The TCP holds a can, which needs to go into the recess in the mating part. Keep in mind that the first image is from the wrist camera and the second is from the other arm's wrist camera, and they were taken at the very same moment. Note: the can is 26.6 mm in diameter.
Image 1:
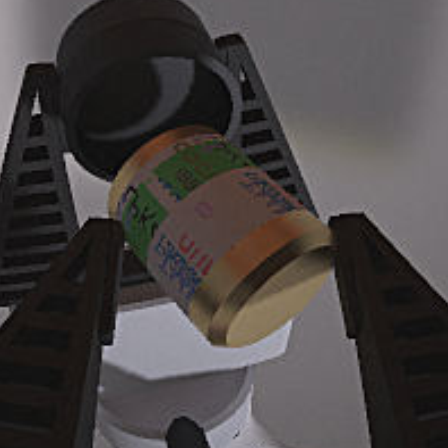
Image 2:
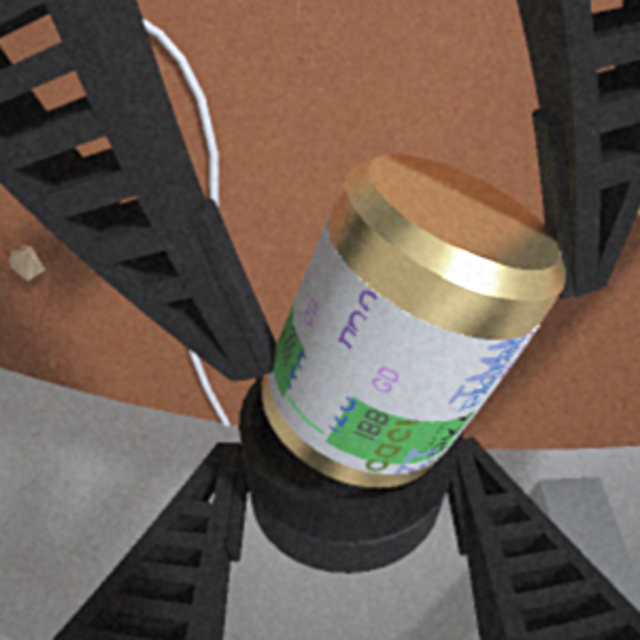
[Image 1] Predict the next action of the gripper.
Tilt the can's rear end 19° left and 4° towards the camera, pivoting on its leading end. Shift the can 1.9 mm right and 6.3 mm towards the camera. Then slide it straight in.
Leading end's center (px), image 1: (163, 175)
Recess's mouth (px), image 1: (156, 124)
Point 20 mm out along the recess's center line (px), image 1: (182, 198)
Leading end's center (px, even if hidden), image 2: (351, 414)
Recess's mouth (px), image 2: (351, 415)
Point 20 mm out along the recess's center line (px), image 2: (357, 319)
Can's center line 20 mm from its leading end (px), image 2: (412, 308)
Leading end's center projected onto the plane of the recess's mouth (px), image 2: (349, 448)
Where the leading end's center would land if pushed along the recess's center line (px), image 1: (154, 148)
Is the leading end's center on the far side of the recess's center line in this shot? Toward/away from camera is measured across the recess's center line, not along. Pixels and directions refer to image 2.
No
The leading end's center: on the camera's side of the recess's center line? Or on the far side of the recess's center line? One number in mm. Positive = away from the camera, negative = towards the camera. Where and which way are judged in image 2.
-6.6
